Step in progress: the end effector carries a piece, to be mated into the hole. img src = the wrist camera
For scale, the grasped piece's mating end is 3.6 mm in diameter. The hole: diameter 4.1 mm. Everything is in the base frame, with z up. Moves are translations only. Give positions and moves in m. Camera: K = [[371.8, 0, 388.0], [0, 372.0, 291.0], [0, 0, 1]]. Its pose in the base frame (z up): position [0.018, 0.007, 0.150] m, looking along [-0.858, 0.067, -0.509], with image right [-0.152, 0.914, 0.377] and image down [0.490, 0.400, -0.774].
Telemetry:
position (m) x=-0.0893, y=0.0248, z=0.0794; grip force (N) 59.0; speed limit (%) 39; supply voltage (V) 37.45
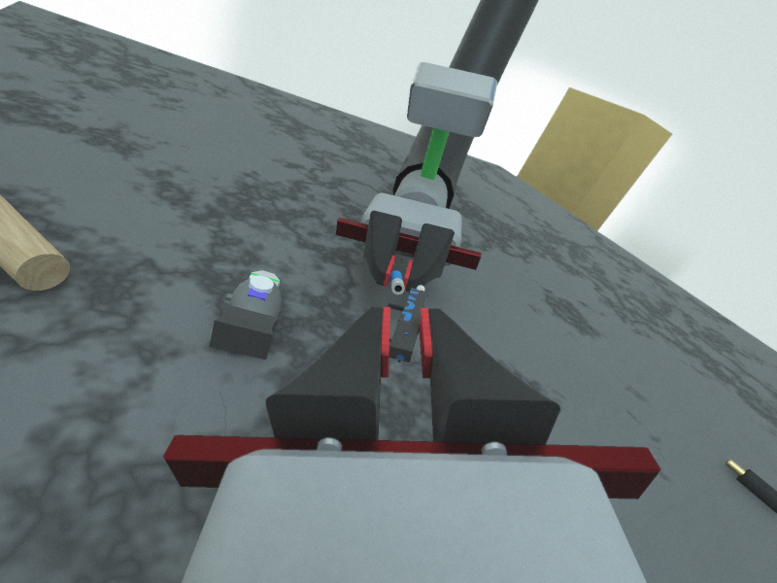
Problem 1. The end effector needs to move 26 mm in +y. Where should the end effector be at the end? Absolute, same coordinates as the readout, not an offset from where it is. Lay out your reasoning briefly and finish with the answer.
Now at x=-0.0893, y=0.0248, z=0.0794
Move by x=0.0000, y=0.0260, z=0.0000
x: -0.0893 + 0.0000 = -0.0893
y: 0.0248 + 0.0260 = 0.0508
z: 0.0794 + 0.0000 = 0.0794
So: x=-0.0893, y=0.0508, z=0.0794
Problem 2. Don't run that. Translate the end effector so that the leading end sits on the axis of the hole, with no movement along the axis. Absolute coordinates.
x=-0.0852, y=0.0272, z=0.0596
